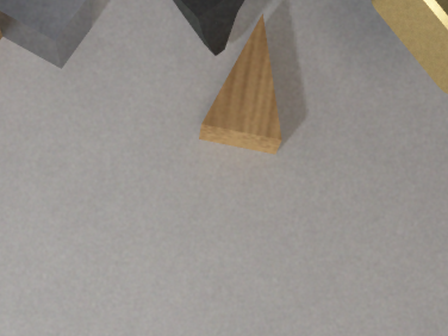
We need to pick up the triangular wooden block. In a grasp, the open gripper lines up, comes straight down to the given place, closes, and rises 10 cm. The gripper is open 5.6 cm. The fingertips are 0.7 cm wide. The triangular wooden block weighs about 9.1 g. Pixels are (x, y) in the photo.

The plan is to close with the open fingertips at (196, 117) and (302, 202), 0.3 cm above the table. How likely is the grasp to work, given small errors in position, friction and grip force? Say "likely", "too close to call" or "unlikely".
too close to call
